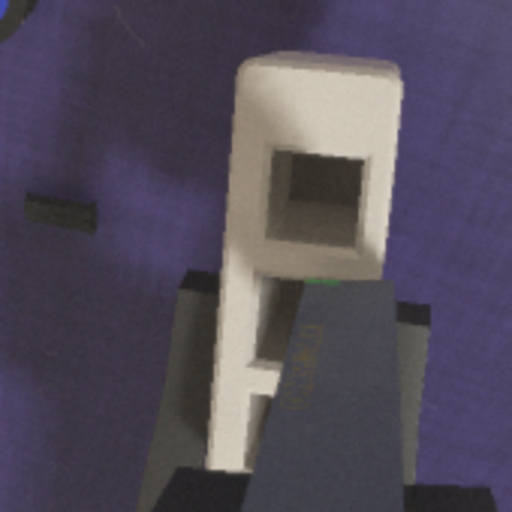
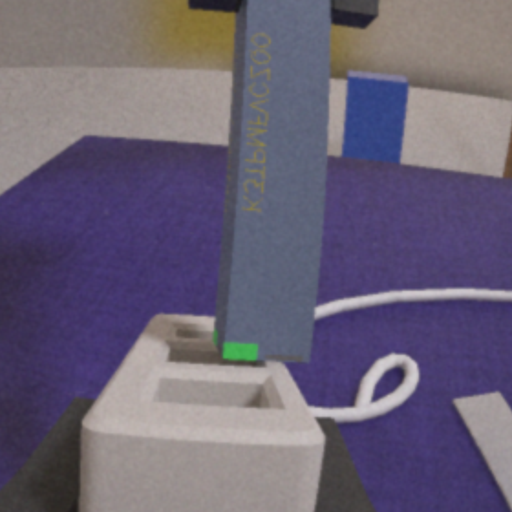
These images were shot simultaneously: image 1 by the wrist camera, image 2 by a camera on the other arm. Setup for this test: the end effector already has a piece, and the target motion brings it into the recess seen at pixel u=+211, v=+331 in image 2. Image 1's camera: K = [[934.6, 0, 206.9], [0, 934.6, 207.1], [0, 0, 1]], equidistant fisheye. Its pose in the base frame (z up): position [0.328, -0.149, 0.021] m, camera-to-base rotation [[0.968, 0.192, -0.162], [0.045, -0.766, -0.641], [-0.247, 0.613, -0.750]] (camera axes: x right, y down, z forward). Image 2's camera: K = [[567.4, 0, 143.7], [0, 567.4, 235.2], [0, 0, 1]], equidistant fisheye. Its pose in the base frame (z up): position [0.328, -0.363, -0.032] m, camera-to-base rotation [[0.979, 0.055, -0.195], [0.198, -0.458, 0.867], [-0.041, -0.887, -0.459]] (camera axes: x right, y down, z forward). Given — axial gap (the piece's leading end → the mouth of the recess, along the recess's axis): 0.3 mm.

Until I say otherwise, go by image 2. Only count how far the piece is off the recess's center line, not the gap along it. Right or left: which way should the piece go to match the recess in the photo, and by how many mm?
Left, 10.4 mm
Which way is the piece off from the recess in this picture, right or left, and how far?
Right, 10.4 mm
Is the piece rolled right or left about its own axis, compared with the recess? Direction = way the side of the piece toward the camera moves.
right
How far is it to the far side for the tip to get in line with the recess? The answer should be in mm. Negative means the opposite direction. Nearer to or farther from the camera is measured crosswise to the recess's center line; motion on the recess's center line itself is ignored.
21.5
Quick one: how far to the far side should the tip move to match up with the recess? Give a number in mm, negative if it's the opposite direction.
21.5
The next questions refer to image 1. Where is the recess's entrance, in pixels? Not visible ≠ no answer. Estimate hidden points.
(313, 200)
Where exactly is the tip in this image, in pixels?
(349, 321)
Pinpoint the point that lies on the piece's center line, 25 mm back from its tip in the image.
(345, 369)
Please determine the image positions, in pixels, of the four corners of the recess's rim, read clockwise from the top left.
(271, 150), (364, 160), (354, 251), (263, 240)
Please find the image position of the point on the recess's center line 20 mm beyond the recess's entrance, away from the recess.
(302, 223)
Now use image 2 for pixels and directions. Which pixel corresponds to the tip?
(258, 351)
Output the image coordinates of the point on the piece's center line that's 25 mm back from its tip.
(270, 224)
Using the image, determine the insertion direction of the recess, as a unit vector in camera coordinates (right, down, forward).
[-0.05, 1.00, 0.01]
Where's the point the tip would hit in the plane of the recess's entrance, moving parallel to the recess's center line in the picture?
(258, 353)
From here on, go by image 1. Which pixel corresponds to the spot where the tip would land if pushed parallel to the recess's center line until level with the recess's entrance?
(350, 320)
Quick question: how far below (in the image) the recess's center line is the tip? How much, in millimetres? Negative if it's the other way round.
22.7
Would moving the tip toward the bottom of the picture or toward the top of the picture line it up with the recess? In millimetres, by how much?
22.7 mm up
